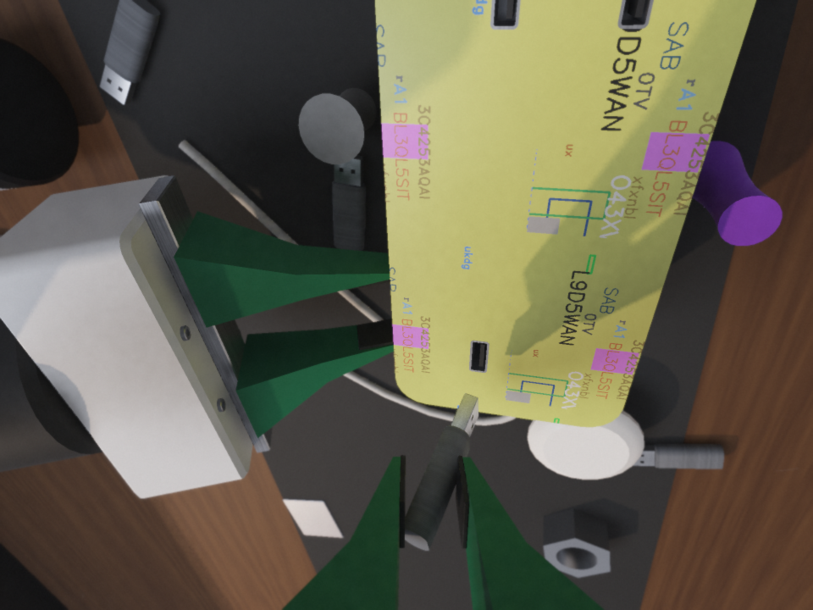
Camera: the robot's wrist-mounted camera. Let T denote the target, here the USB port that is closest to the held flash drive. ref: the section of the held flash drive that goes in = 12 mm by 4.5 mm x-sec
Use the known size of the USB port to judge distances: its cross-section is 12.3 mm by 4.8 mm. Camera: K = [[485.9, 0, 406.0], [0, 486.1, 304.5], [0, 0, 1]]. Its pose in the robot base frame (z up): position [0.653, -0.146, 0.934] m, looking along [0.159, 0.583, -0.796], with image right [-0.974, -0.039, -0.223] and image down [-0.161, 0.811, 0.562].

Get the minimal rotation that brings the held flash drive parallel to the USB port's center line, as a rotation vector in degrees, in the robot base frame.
[16, -12, 0]

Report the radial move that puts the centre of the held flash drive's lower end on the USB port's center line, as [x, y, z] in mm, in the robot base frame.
[0.2, -5.8, 0.0]

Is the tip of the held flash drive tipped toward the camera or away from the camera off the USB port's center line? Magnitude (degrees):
Toward, 16°

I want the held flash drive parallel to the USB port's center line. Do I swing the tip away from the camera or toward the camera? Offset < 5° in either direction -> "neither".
Away

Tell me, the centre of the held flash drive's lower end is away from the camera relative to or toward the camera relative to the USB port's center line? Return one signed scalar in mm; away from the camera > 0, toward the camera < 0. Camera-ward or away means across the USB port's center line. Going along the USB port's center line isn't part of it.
6

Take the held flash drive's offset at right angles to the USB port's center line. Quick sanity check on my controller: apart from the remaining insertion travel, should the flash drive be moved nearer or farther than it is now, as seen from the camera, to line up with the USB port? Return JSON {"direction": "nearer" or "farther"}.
{"direction": "nearer"}

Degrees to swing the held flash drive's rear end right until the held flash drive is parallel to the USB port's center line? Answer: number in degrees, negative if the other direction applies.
12

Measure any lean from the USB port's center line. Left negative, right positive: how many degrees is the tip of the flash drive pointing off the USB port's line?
12°

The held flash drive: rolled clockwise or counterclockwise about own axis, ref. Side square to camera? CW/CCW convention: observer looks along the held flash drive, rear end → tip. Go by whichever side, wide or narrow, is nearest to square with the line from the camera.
Counterclockwise

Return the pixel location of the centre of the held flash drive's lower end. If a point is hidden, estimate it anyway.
(471, 404)

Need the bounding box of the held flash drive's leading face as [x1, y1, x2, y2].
[464, 392, 478, 416]

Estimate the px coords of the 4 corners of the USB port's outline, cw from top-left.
(472, 341), (487, 343), (484, 371), (470, 369)

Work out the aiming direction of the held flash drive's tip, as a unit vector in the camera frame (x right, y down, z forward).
[0.42, -0.71, 0.56]

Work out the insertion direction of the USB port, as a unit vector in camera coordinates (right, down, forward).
[0.22, -0.56, 0.80]

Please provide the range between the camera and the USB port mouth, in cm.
16.5 cm

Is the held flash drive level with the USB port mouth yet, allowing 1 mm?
No

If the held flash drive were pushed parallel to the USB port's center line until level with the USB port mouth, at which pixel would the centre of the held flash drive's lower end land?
(477, 369)
